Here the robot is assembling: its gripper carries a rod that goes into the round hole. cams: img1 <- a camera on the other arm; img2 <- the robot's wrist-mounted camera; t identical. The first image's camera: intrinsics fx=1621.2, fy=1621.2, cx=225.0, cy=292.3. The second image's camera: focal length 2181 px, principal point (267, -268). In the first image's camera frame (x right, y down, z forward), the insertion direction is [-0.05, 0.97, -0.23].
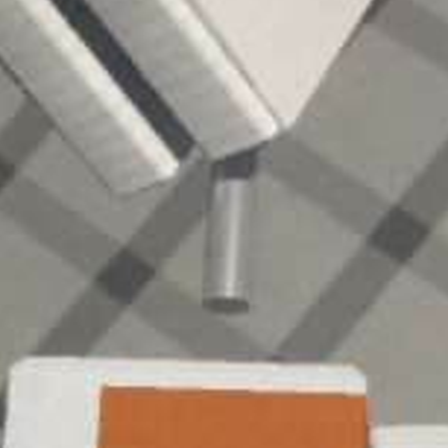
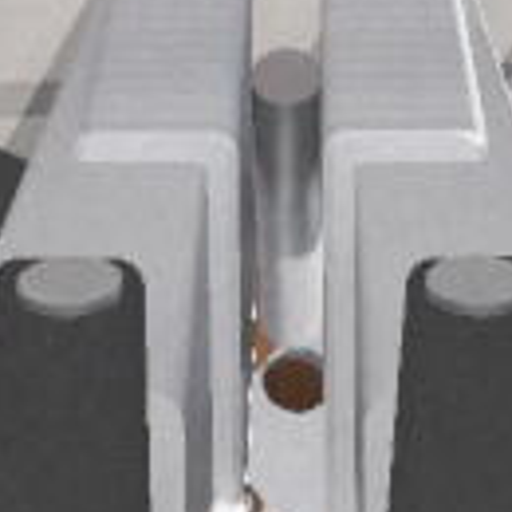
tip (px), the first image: (226, 305)
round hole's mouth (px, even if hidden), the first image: (226, 402)
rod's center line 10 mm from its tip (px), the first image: (232, 205)
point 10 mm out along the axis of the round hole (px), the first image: (232, 293)
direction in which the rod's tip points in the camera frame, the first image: [-0.06, 0.93, -0.36]
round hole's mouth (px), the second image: (296, 378)
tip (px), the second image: (291, 321)
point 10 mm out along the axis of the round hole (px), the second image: (307, 321)
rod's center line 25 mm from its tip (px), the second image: (287, 116)
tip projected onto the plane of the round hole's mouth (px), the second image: (282, 373)
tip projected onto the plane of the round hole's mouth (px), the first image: (221, 404)
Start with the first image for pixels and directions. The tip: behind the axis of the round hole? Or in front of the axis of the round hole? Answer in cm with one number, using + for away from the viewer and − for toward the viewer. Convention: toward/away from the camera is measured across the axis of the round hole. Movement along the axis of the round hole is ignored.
0.10
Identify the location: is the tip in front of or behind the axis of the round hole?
behind
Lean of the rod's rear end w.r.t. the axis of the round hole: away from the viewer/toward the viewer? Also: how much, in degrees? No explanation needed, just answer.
away, 8°
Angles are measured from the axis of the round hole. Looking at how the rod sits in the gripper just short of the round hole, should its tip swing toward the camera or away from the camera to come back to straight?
Its tip should swing 8° away from the camera.
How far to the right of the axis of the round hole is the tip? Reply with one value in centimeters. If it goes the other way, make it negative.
-0.05
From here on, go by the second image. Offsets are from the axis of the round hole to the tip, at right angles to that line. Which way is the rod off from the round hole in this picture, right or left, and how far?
Left, 1.1 mm
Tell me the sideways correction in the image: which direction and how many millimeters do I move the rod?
Right, 1.1 mm
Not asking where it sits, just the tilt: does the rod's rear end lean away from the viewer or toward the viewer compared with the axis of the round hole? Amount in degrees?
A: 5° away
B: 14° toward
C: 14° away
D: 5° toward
A
